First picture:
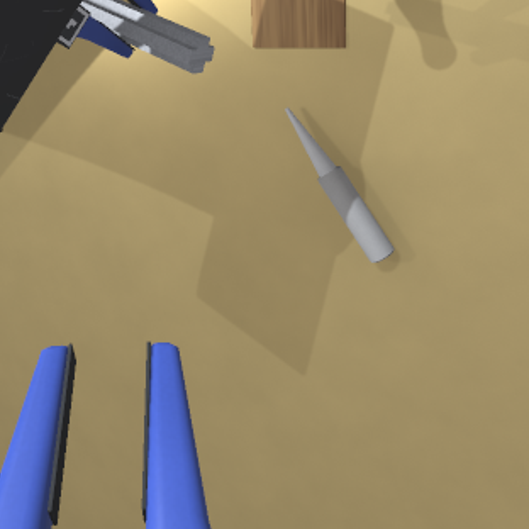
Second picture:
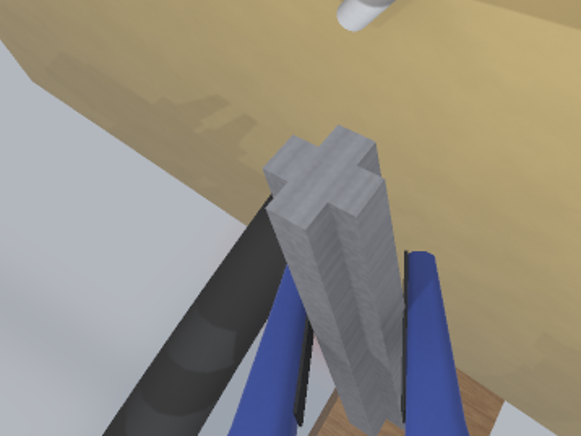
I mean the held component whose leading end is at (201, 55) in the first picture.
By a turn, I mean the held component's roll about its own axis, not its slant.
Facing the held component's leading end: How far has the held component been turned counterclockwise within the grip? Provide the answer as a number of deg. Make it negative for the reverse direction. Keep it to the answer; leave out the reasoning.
31
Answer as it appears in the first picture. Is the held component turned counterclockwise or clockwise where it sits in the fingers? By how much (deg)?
counterclockwise, 31°
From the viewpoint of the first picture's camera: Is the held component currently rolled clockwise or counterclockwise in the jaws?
counterclockwise
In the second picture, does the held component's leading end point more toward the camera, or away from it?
away
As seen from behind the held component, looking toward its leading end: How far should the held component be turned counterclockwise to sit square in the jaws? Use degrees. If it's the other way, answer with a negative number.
31
